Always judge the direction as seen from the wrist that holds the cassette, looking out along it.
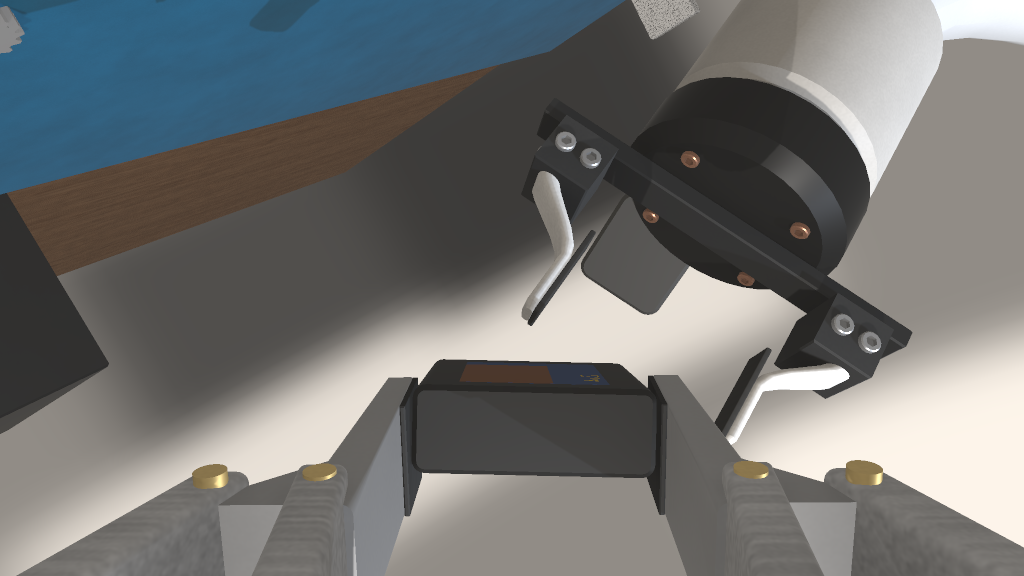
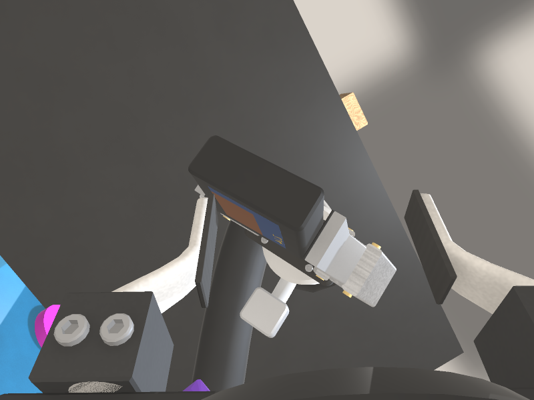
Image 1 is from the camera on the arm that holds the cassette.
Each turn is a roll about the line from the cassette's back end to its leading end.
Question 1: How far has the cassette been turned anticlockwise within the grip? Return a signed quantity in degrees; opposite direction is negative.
-2
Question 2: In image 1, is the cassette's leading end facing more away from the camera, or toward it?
away
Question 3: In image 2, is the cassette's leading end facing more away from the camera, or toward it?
toward
